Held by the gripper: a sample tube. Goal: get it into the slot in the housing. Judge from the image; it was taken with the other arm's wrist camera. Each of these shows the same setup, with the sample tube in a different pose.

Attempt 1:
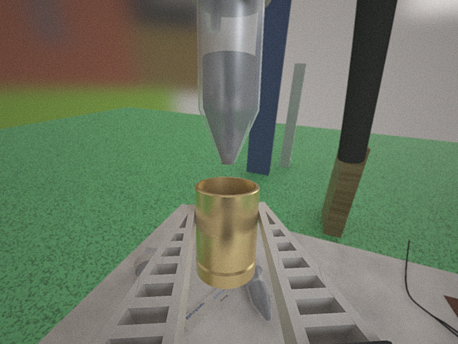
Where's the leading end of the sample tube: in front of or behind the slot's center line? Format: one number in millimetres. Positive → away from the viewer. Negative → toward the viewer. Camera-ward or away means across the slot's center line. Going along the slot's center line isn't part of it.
0.0
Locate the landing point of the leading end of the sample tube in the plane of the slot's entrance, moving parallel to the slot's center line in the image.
[227, 185]

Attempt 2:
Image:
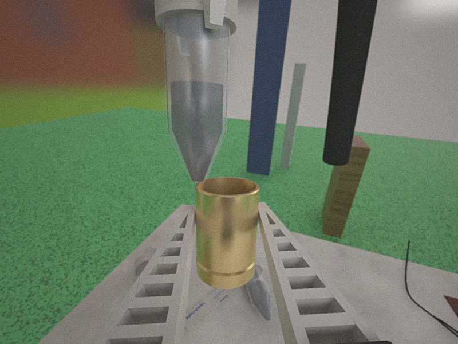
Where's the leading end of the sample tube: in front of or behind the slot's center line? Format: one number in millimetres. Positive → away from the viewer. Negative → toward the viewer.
+3.5
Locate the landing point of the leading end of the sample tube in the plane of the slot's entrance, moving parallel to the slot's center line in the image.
[197, 182]

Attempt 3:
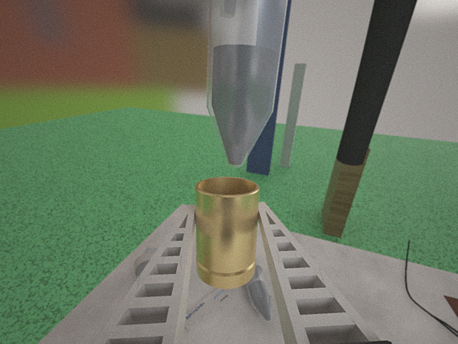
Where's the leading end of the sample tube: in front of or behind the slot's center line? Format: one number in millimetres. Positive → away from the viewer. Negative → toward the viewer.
-5.1
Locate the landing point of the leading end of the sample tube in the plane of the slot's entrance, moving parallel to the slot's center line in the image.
[234, 188]
